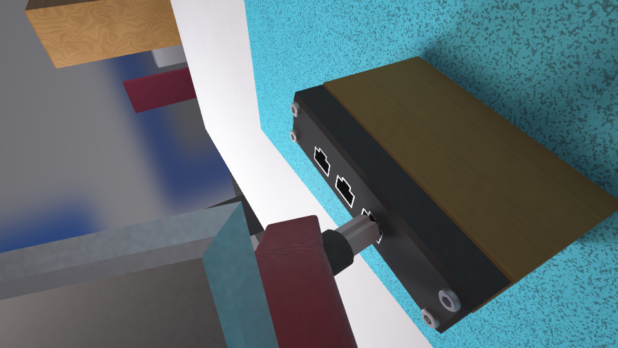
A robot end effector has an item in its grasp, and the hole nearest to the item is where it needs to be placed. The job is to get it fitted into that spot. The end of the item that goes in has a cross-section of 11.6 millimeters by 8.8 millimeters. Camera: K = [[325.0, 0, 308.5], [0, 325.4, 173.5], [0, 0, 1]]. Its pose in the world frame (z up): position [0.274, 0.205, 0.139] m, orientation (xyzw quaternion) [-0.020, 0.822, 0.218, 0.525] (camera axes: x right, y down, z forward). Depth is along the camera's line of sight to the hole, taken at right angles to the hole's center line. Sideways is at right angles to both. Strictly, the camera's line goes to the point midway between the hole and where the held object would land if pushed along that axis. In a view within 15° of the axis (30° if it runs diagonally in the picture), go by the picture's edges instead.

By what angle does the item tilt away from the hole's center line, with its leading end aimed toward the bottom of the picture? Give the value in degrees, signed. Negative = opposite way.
-6

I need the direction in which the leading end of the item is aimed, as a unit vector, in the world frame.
[0.12, -0.03, -0.99]

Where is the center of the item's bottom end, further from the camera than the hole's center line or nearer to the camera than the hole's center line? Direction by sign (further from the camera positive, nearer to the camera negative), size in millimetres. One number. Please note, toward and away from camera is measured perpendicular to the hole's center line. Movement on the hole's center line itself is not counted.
0

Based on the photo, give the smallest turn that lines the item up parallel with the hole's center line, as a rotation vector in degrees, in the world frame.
[2, 7, 0]

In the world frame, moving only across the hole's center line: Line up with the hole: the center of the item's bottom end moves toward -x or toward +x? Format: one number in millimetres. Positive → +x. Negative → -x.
0

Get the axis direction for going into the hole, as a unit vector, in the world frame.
[0.00, 0.00, -1.00]

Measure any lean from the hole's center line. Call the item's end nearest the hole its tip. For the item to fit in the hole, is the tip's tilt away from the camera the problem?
Yes

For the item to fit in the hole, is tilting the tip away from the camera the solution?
No

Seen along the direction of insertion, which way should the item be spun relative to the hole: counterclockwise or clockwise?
It should be spun clockwise.

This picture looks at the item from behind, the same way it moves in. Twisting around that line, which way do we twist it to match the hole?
Clockwise.
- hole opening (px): (371, 225)
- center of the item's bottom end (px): (369, 227)
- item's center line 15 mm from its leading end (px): (340, 245)
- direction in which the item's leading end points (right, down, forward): [0.80, -0.39, 0.45]
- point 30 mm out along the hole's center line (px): (304, 258)

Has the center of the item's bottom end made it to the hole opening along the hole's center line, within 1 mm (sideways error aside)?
yes
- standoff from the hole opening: 1 mm
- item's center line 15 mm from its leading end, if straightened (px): (336, 242)
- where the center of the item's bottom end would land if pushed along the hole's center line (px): (371, 226)
